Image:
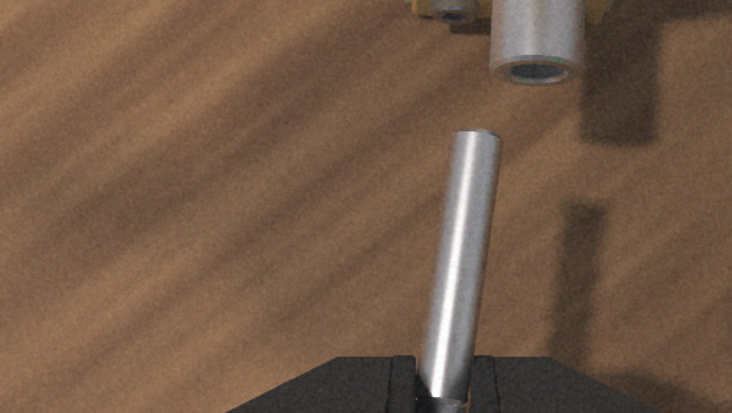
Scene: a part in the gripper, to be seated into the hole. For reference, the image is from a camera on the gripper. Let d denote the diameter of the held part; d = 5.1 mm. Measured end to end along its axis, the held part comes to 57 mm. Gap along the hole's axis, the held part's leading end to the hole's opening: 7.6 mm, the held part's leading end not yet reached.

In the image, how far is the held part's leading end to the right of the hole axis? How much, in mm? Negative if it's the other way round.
-5.4
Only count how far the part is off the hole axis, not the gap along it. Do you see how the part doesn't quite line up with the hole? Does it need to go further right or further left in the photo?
It needs to go further right.
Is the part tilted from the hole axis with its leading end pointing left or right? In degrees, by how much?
5° right
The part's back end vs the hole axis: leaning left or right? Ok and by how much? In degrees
5° left
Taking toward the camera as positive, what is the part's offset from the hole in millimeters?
5.4 mm
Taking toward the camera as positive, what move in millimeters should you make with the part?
-5.4 mm
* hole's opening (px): (535, 73)
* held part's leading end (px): (477, 133)
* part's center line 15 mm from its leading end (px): (455, 289)
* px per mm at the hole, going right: 10.0
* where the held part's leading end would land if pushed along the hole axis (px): (481, 54)
